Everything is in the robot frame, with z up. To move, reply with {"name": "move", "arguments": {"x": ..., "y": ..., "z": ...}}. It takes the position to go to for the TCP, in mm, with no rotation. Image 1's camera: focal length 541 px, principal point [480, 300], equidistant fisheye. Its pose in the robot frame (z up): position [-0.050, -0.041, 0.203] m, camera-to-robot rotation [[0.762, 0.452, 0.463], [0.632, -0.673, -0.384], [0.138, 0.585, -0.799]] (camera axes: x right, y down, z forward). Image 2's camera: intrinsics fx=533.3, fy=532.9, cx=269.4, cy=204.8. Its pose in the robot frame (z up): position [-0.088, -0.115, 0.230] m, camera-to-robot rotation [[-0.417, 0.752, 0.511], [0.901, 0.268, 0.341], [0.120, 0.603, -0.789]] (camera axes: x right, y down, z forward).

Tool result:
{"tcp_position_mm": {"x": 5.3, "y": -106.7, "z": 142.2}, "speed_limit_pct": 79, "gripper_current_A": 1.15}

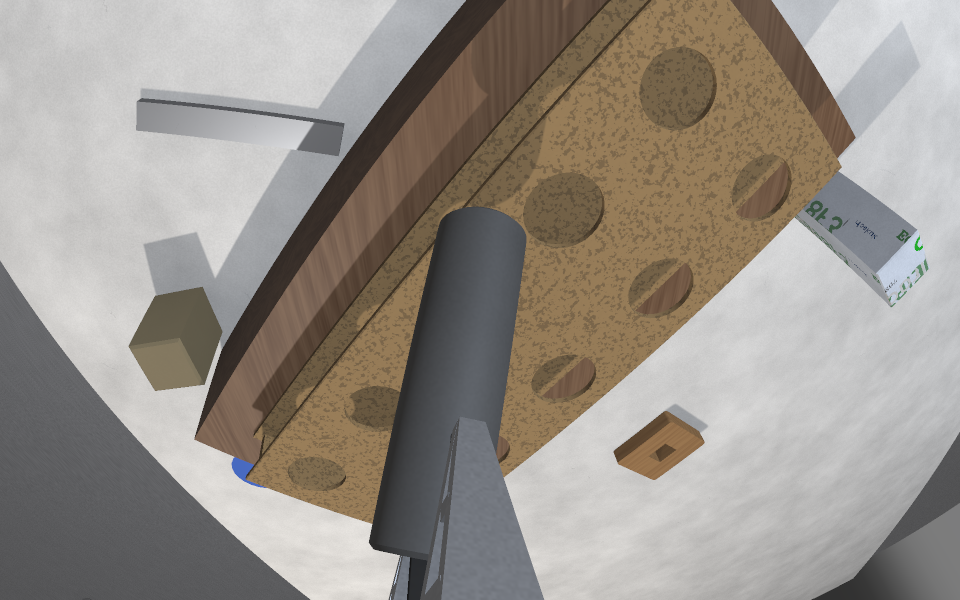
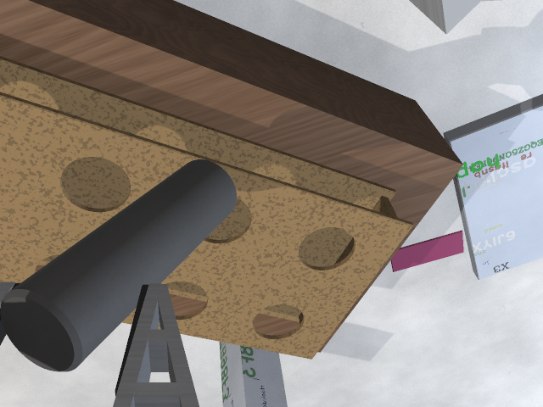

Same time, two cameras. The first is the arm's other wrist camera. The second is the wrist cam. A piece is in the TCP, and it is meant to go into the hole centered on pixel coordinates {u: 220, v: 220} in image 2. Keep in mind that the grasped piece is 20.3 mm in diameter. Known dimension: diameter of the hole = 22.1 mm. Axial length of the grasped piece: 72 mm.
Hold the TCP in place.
{"name": "move", "arguments": {"x": 5.3, "y": -106.7, "z": 142.2}}
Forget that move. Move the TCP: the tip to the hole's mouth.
{"name": "move", "arguments": {"x": 25.2, "y": -94.2, "z": 128.9}}
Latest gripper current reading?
1.15 A
